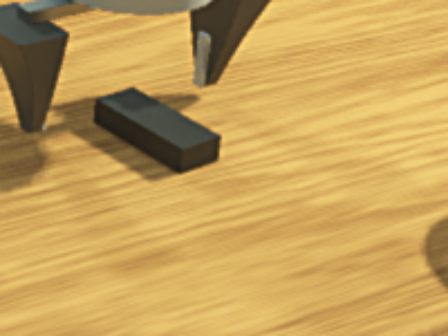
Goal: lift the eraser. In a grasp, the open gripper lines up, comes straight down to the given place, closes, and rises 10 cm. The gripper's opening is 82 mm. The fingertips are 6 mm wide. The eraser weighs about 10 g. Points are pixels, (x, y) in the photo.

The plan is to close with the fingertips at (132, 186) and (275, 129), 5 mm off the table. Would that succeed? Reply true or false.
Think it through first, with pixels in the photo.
Way in: clear.
The fingers overlap it by 7 mm from their tips.
Width at the pads: 20 mm
Once gripped, the pads press on it head-on.
Weight: about 10 g
Center of mass: (155, 129), 26 mm horizontally from the middle of where it's gripped
The pads can hold that.
Answer: true
